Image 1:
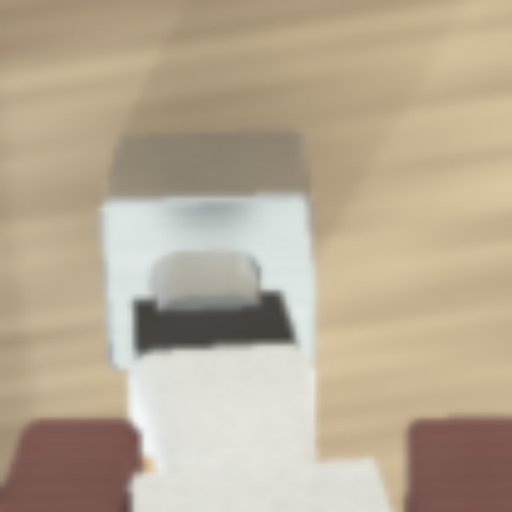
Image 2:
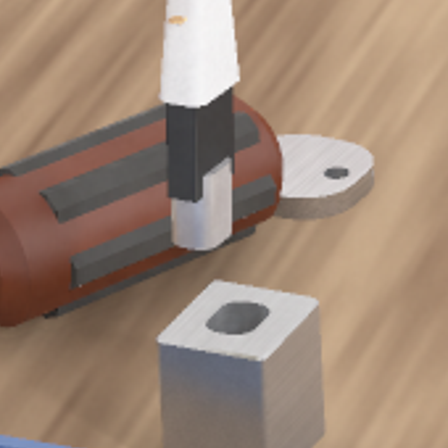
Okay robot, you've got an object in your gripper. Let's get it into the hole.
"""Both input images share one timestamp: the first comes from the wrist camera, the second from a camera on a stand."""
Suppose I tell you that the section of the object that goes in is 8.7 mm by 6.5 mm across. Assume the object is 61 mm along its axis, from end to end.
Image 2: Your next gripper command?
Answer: Swing the object's rear end 2 degrees left and 4 degrees to the near side, pivoting on its tip. Move the object 0.004 m right and 0.002 m to the near side. Then guide it straight in.
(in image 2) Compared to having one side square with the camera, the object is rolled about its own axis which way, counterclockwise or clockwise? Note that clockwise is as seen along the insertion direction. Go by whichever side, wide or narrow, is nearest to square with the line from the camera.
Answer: clockwise
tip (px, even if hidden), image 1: [201, 285]
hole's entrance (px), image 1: [209, 286]
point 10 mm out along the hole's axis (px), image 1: [207, 329]
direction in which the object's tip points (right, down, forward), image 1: [-0.13, -0.33, 0.93]
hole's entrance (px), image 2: [237, 317]
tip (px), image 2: [202, 237]
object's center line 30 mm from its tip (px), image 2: [198, 24]
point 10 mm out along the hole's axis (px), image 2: [234, 251]
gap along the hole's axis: 0.011 m
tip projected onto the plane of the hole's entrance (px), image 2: [206, 313]
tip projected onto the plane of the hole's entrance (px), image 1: [204, 238]
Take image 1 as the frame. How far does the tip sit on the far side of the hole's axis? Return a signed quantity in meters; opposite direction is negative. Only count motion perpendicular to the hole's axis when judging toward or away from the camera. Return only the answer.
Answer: -0.004
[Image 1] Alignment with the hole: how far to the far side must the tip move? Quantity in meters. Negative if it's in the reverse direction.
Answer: 0.004
